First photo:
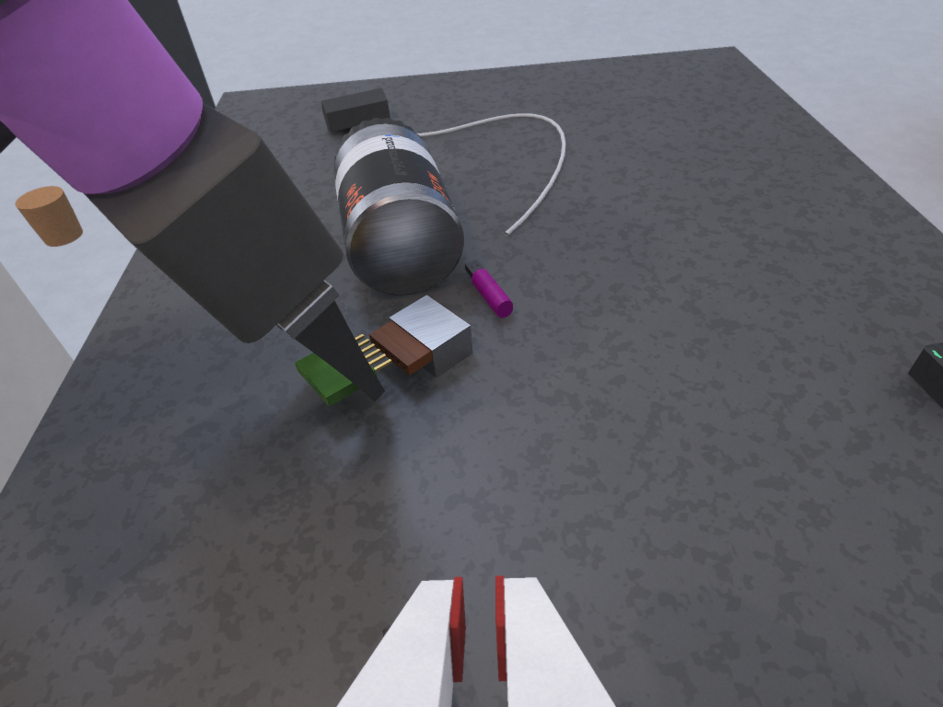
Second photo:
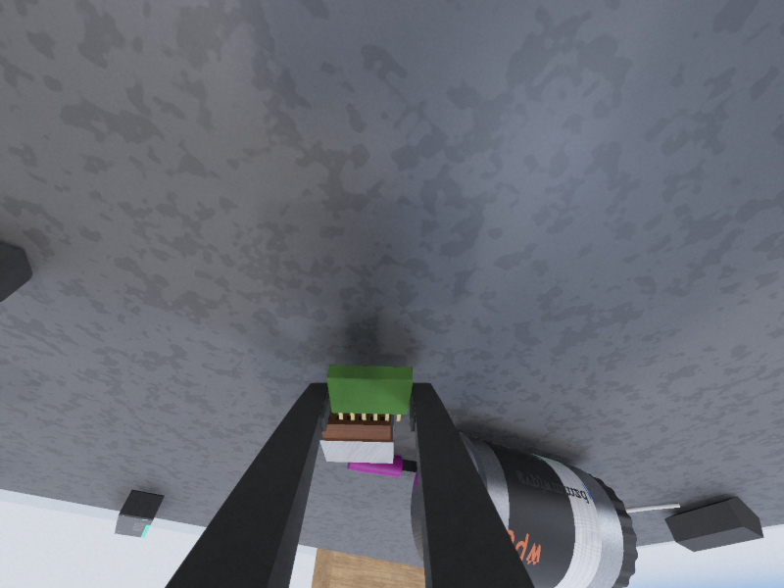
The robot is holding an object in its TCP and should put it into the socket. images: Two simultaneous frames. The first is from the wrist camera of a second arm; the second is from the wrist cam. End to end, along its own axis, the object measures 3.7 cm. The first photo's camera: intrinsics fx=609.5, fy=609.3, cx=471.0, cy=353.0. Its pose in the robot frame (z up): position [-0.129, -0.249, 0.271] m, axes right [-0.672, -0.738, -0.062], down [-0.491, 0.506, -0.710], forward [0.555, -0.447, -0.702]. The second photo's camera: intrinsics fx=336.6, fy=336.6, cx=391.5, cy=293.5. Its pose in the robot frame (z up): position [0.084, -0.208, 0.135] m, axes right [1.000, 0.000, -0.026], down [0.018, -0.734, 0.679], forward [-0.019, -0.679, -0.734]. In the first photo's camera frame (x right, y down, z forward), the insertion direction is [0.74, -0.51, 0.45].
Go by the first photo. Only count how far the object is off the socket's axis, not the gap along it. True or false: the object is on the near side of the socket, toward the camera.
False

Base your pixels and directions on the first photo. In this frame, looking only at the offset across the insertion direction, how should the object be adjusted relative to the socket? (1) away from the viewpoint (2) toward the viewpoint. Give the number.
2

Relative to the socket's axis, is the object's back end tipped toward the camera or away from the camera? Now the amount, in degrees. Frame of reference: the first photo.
away, 1.4°

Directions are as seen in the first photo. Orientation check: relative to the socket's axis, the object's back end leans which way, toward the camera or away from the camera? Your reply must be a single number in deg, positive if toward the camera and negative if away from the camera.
-1.4

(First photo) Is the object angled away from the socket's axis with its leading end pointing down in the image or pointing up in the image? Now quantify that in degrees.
down, 2.8°

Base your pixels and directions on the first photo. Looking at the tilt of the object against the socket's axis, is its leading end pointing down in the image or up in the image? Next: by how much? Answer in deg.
down, 2.8°
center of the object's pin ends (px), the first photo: [376, 347]
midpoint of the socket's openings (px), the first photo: [388, 354]
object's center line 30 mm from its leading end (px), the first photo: [324, 377]
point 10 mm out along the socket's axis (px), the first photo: [372, 364]
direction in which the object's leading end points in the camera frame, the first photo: [0.77, -0.47, 0.43]
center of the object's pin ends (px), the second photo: [369, 418]
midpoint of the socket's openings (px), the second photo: [355, 417]
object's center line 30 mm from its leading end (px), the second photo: [370, 382]
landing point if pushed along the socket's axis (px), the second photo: [370, 420]
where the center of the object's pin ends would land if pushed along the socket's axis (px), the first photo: [380, 345]
